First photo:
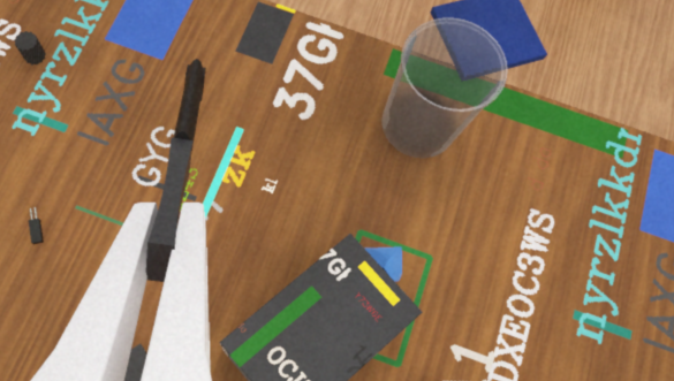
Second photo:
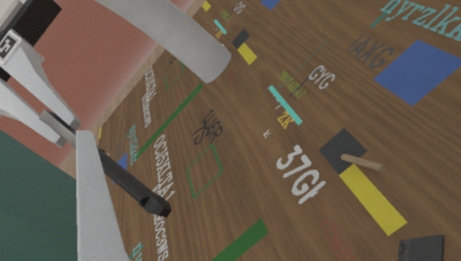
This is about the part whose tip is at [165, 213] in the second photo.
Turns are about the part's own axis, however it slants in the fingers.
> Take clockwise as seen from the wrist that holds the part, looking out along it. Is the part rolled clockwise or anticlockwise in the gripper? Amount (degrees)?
12° clockwise
